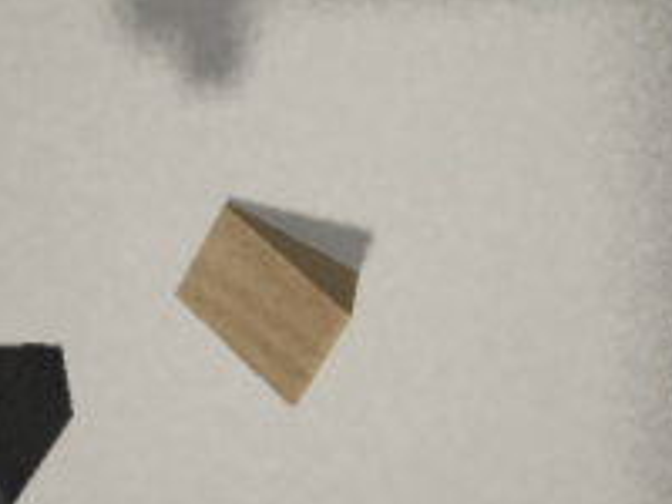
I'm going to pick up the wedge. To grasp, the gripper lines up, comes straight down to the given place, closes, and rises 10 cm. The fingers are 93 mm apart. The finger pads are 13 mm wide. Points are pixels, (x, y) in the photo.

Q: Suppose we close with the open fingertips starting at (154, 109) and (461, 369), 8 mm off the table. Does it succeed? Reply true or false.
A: false
